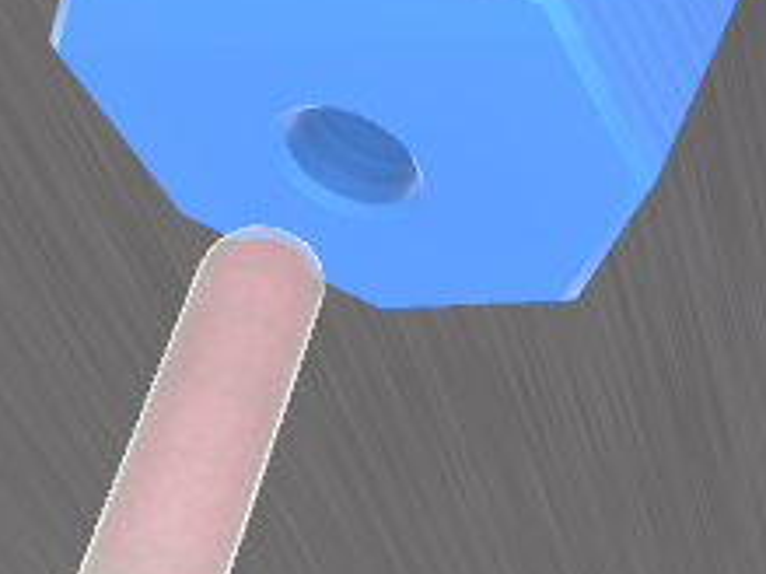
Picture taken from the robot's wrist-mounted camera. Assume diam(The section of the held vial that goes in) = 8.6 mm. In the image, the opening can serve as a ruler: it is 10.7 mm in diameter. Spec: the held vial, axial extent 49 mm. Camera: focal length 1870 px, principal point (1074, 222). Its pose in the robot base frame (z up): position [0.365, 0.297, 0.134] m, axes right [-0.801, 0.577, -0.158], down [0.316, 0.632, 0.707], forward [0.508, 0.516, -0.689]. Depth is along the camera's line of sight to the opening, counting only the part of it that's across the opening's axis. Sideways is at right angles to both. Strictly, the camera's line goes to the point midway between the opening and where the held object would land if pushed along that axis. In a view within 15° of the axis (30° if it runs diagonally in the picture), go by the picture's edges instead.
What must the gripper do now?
Swing the held vial's rear end 9.7° to the left, pivoting on its tip. Shift the held vial 0.14 cm to the right and 0.28 cm further from the camera. Then slide it straight in.
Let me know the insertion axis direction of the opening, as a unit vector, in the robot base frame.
[0.00, 0.00, -1.00]
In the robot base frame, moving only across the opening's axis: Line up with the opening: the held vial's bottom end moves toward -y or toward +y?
+y
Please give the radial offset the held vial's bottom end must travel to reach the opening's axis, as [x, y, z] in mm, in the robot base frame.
[2.2, 2.2, 0.0]
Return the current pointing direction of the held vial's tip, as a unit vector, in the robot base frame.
[0.05, -0.16, -0.99]
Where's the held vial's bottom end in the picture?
(277, 239)
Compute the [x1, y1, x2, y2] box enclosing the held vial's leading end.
[250, 222, 304, 255]
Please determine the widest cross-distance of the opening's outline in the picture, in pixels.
143 px
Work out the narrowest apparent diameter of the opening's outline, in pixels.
82 px
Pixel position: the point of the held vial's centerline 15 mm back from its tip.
(214, 410)
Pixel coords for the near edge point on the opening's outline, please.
(369, 129)
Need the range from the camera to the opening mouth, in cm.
15.9 cm
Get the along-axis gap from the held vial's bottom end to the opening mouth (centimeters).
1.11 cm
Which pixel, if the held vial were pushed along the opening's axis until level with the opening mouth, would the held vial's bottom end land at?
(341, 137)
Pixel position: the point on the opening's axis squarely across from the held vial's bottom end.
(283, 266)
